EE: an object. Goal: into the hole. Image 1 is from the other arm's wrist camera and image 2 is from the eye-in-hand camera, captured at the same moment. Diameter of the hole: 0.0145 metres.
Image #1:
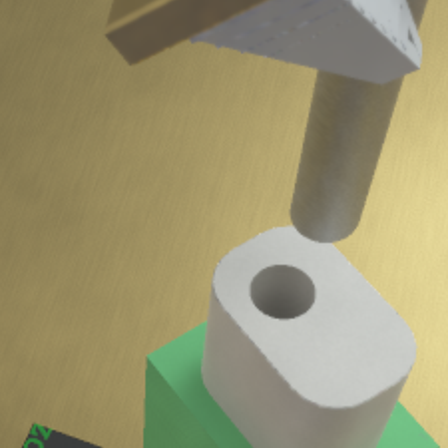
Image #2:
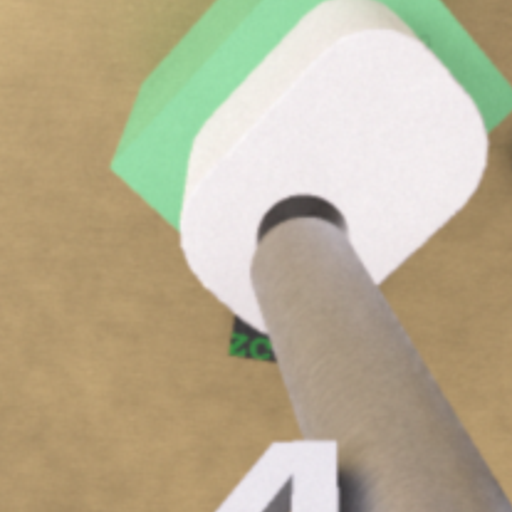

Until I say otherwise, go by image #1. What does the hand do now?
Tilt the object's tail end 6.2 degrees further from the camera, pivoting on its tip. Move the object 5 mm to the left and 2 mm nearer to the camera. Then guide it straight in.
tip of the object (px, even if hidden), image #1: (324, 215)
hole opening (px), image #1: (282, 291)
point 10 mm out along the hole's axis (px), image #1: (288, 265)
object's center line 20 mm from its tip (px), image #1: (339, 157)
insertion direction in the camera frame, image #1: [0.07, 0.45, 0.89]
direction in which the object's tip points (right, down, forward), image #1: [0.10, 0.36, 0.93]
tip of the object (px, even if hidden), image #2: (302, 268)
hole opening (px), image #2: (303, 241)
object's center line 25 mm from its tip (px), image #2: (339, 346)
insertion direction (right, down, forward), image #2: [-0.07, -0.52, 0.85]
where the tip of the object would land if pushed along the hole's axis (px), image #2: (293, 209)
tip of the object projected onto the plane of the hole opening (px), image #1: (305, 289)

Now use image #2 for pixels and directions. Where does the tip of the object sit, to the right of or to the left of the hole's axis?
left

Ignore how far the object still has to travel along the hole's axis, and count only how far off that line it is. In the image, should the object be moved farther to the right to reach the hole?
Yes

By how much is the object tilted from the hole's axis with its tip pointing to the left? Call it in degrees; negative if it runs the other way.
6.0

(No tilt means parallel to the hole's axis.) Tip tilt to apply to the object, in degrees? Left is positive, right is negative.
-6.0°
